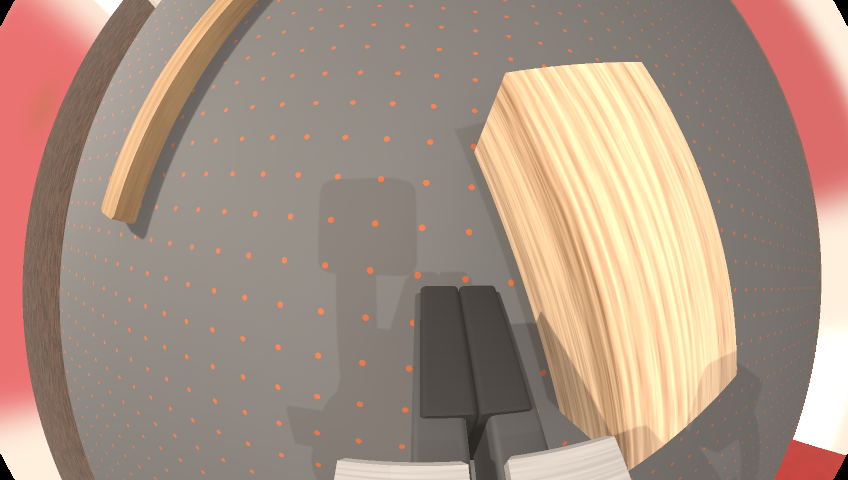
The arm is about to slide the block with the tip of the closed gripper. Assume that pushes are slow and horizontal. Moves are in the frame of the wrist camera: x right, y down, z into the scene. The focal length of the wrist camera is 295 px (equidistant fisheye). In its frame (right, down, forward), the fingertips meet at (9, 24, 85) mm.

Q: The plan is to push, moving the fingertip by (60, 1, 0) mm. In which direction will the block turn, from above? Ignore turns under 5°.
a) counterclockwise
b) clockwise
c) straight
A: a

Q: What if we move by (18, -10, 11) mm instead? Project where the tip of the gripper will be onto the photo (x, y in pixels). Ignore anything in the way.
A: (506, 281)

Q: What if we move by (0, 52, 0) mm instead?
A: (450, 455)

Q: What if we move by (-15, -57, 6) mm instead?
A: (406, 137)

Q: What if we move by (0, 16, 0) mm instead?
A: (454, 369)
